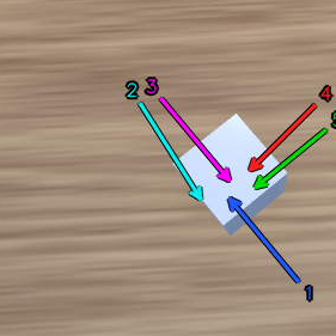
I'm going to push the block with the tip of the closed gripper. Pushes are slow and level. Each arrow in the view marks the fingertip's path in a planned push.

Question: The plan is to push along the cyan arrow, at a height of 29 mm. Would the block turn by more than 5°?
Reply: Yes

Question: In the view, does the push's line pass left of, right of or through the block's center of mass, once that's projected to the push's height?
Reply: Left of it

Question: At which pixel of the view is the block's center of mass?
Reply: (233, 179)

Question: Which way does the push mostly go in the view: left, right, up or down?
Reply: down

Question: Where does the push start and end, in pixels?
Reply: From (140, 104) to (200, 198)
